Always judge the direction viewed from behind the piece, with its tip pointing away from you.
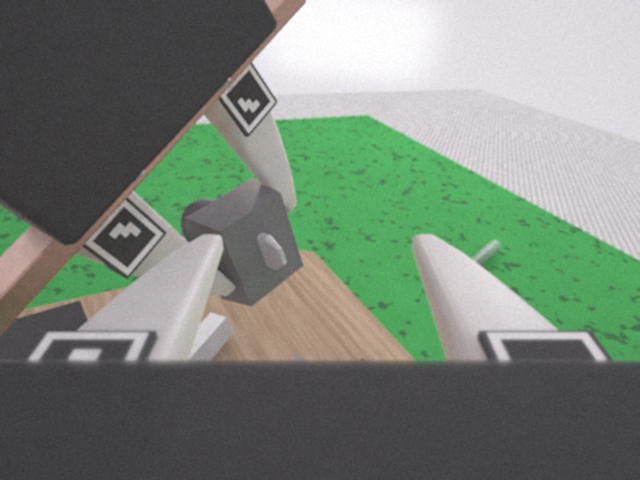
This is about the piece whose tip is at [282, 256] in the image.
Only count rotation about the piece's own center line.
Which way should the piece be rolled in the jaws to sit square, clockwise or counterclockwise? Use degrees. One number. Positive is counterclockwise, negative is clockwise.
-19.6
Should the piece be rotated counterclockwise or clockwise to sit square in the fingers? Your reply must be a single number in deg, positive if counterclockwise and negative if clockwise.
-19.6
